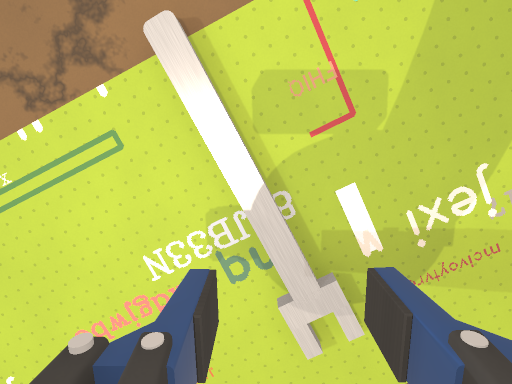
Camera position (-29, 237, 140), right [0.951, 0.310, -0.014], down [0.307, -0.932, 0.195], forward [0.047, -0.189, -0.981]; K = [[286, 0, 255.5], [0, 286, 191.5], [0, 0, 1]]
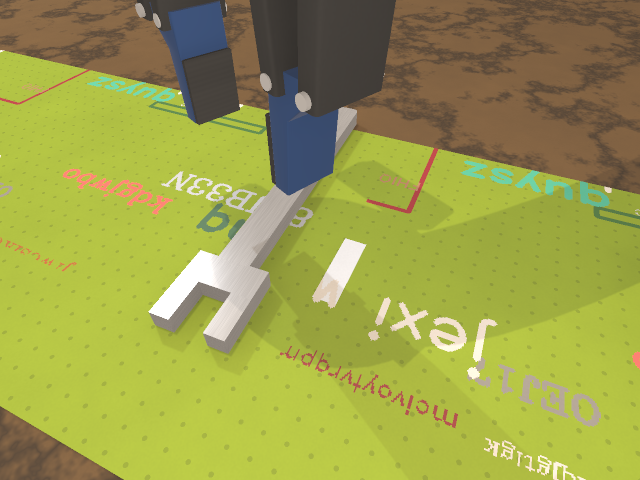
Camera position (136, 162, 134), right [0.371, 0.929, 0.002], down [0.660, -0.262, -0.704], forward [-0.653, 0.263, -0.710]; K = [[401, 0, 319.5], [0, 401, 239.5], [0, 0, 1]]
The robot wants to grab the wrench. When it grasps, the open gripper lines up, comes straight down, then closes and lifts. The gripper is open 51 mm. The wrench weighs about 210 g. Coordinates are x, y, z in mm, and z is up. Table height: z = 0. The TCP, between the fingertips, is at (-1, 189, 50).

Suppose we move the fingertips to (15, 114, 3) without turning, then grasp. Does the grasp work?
No
